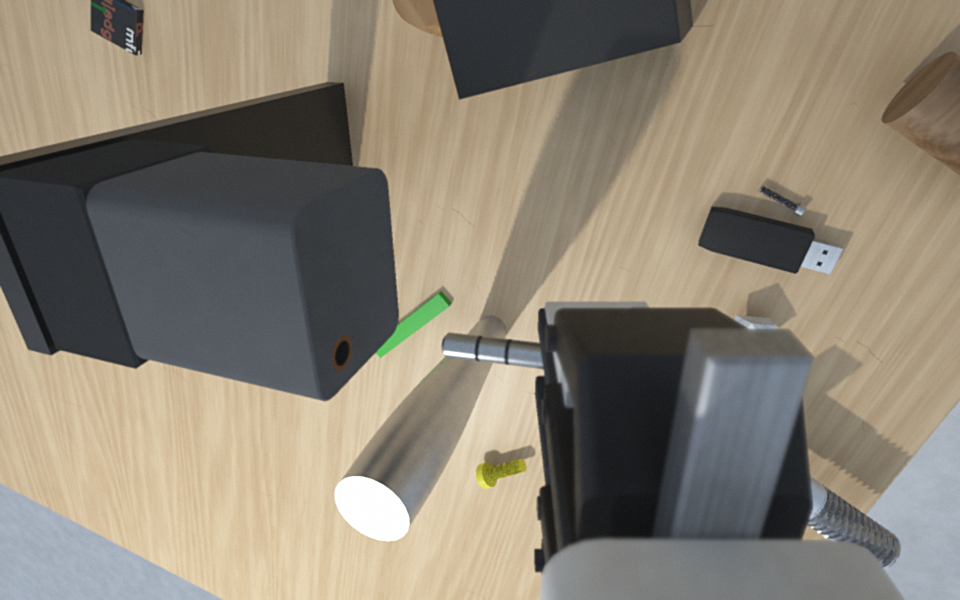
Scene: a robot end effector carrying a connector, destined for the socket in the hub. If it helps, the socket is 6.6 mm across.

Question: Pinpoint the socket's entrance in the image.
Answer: x=342, y=353
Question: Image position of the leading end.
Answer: x=444, y=344
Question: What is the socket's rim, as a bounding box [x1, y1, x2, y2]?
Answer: [334, 340, 349, 366]
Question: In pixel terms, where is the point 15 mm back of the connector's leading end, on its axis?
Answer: x=501, y=351
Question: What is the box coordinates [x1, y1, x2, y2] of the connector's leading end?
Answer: [441, 335, 447, 352]
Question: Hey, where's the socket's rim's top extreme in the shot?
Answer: x=345, y=340
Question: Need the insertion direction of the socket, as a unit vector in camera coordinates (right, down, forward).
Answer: [-0.94, -0.15, 0.30]
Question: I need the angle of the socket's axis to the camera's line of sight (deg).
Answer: 60
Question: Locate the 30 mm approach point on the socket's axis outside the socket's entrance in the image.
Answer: x=453, y=375
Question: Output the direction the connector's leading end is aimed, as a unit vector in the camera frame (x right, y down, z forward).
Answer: [-0.96, -0.09, 0.28]
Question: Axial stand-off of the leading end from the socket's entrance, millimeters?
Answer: 22.8 mm
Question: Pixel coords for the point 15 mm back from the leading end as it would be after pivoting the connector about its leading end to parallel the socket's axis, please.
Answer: x=500, y=354
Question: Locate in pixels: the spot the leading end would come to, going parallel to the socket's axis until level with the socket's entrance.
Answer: x=365, y=329
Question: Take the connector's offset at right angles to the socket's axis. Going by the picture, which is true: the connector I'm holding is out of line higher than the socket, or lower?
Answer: higher
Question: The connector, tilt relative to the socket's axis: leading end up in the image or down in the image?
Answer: down
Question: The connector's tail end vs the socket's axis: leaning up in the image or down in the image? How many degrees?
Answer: 4° up
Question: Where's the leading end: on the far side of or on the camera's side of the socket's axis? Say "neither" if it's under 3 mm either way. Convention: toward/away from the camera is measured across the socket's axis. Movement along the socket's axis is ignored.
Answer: far side
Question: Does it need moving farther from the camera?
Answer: No.
